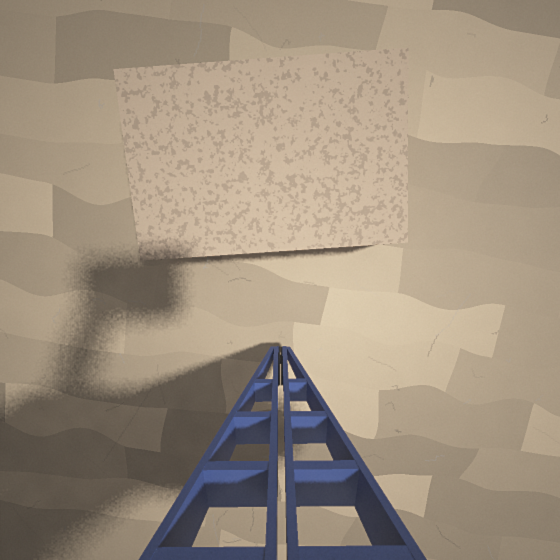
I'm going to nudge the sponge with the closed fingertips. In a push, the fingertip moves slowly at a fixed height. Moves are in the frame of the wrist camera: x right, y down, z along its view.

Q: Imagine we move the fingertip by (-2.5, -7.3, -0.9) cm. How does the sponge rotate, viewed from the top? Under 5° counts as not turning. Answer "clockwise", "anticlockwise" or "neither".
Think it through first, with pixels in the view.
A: The push goes from (280, 350) to (223, 191).
In the view, it goes mostly up.
The center of mass is at (269, 173).
The push's line passes left of the center of mass.
Pushing up, left of the center of mass, turns it clockwise.
Answer: clockwise

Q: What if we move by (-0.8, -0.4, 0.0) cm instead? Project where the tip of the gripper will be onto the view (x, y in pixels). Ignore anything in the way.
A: (264, 342)
